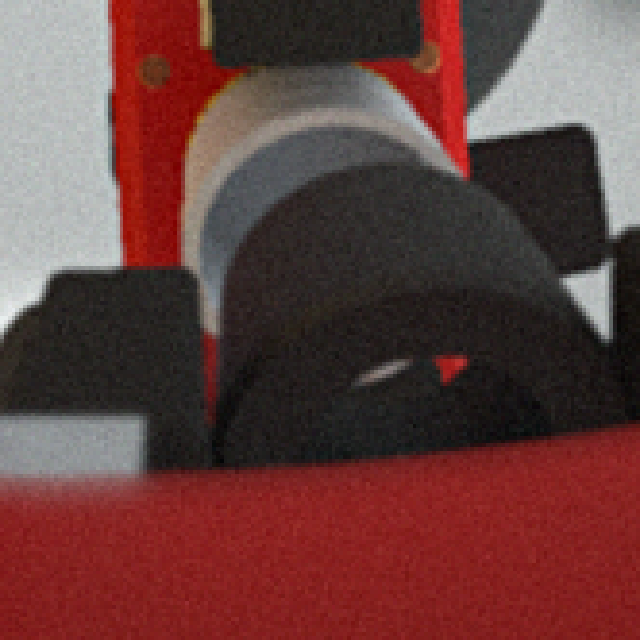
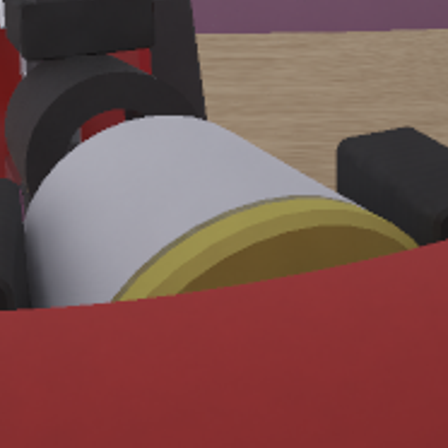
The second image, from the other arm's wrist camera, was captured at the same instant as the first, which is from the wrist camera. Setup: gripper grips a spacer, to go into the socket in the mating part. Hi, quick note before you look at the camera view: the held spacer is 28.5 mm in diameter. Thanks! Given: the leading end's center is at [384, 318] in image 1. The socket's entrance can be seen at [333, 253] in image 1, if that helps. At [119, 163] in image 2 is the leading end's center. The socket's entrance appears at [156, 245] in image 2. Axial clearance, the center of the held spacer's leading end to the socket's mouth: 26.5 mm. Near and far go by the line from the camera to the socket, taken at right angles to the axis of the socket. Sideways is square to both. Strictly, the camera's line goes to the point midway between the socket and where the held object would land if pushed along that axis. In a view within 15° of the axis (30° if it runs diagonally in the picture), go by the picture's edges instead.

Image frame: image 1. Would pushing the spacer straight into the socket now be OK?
Not yet. Move the spacer 2.5 mm to the left and 2.7 mm away from the viewer. Then slide it straight in.
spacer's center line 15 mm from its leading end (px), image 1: [406, 392]
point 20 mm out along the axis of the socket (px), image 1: [357, 325]
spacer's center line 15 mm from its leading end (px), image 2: [96, 140]
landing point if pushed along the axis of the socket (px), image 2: [181, 228]
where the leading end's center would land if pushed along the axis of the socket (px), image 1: [347, 223]
